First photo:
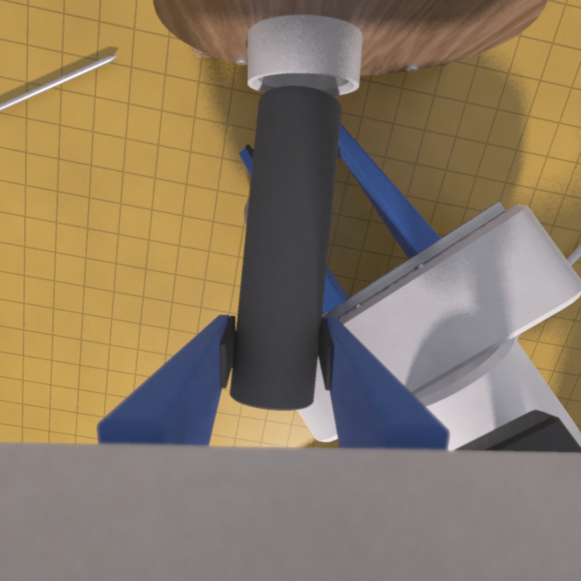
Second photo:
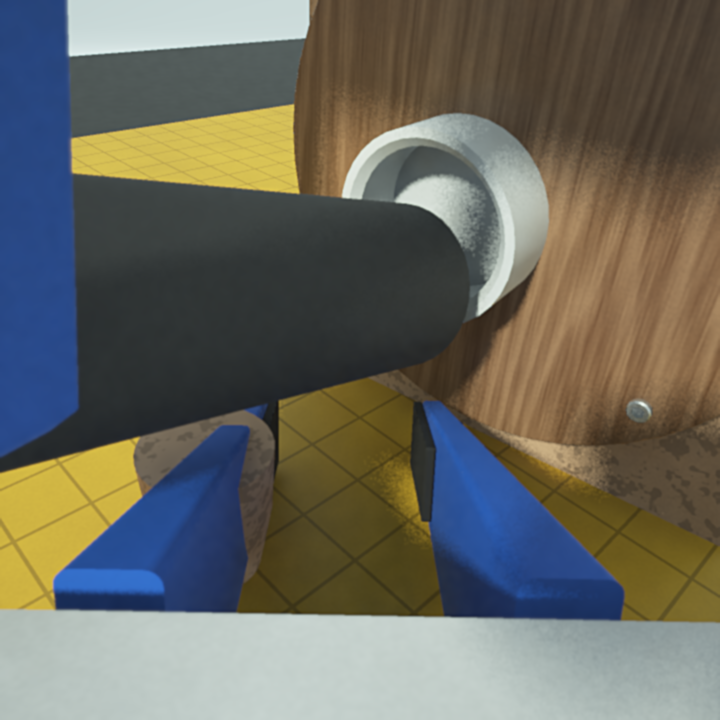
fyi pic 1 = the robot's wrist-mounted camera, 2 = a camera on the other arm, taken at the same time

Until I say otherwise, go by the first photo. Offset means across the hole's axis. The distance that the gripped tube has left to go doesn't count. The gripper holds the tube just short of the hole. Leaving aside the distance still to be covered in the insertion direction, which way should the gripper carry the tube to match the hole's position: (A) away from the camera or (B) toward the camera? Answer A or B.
B
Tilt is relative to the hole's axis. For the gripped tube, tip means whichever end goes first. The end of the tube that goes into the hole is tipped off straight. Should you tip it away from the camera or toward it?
toward
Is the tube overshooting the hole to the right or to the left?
left
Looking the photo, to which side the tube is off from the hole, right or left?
Left
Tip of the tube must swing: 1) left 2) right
1
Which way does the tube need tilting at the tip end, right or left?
Left
